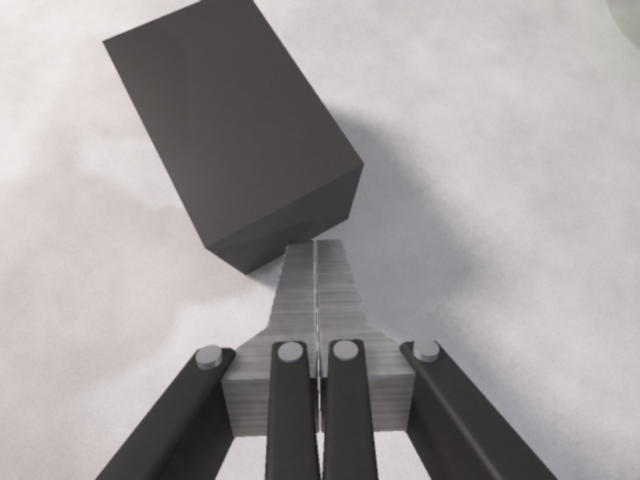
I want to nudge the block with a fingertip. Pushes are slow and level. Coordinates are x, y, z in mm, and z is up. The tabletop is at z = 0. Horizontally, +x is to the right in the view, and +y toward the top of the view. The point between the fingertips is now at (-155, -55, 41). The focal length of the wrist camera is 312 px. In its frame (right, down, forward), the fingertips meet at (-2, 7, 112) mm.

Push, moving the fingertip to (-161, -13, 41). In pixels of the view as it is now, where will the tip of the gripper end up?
(299, 155)

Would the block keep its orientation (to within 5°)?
No.

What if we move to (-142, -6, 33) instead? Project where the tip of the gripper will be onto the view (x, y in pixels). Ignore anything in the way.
(347, 151)

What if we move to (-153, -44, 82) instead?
(320, 182)
